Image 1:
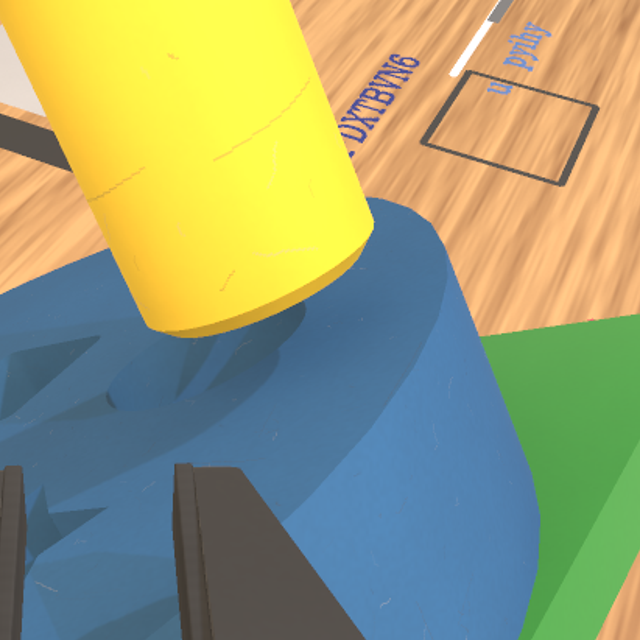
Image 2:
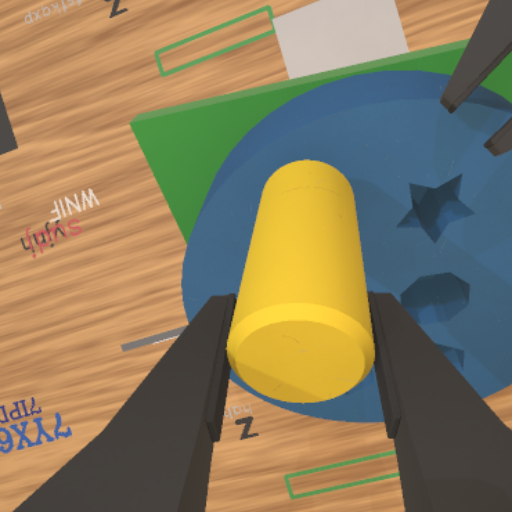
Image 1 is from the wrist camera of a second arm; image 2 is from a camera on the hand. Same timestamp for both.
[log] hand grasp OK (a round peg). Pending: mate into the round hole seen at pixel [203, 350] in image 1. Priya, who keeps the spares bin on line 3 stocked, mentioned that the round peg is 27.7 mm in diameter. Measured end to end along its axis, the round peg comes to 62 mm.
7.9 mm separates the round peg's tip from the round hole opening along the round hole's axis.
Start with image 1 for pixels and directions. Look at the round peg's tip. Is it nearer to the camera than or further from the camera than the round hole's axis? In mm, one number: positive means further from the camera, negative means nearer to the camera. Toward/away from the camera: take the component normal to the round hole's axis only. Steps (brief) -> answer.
Image 1: tip at (262, 285), round hole at (203, 350)
Image 2: tip at (307, 201), round hole at (309, 231)
Let g be the gap along the axis, d the offset away from image 1's camera, and s the offset to the right in image 1
s ≈ 9.6 mm
In image 1 it looks 3.6 mm out along the axis: 0.95 g + 0.31 d - 0.01 s = 3.6
In image 2 it looks -0.5 mm across the axis (right is positive): -0.6 d - 0.8 s = -0.5
Solving: g = 7.8 mm, d = -12.0 mm
Final answer: -12.0
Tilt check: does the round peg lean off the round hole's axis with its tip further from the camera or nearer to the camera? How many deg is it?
nearer, 1 degree
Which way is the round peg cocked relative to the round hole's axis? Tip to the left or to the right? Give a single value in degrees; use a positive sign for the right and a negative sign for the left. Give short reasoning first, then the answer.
Tip at (262, 285)
30 mm back along its center line: (152, 30)
If it were straight, that would be at (147, 33)
The difference has a component of 6.2 px to the right
At about 9.8 px/mm, that's 6.2 / 9.8 = 0.6 mm
Its rear end leans asin(0.6 / 30) = 1° that way, so its tip points to the left
Final answer: -1
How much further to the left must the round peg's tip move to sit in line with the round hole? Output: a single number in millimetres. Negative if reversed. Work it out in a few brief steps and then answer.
Tip at (262, 285), round hole at (203, 350)
Gap along the axis ≈ 7.9 mm
Pushed straight in, it lands at (289, 345)
Its miss has a component of 80.0 px to the right
Scale that way ≈ 8.3 px/mm
Offset = 80.0 / 8.3 = 9.6 mm
Final answer: 9.6
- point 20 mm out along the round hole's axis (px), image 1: (134, 209)
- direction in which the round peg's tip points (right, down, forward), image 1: [0.43, 0.83, 0.35]
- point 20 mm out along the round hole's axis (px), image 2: (310, 266)
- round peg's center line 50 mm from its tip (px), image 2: (302, 318)
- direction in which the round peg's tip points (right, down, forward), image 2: [0.03, -0.65, 0.76]
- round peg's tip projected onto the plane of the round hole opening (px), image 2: (307, 189)
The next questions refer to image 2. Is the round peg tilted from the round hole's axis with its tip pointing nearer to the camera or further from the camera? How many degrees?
0 degrees
